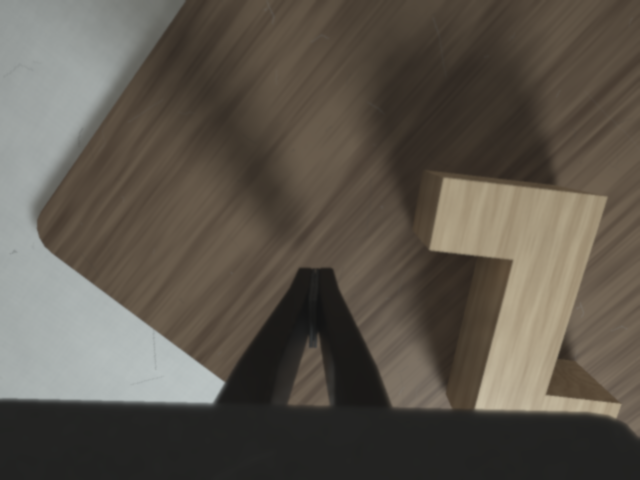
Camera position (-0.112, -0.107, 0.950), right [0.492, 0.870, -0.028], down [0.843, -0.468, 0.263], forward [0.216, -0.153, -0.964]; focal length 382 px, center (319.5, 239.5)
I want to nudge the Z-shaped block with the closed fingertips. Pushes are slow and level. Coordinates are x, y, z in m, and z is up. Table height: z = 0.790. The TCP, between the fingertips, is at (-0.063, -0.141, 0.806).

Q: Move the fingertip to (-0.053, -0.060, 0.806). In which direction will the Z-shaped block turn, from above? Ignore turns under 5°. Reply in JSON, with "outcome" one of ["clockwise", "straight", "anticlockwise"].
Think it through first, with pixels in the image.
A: The push goes from (315, 289) to (514, 214).
In the image, it goes mostly right.
The center of mass is at (512, 313).
The push's line passes above the center of mass.
Pushing right, above the center of mass, turns it clockwise.
Answer: {"outcome": "clockwise"}
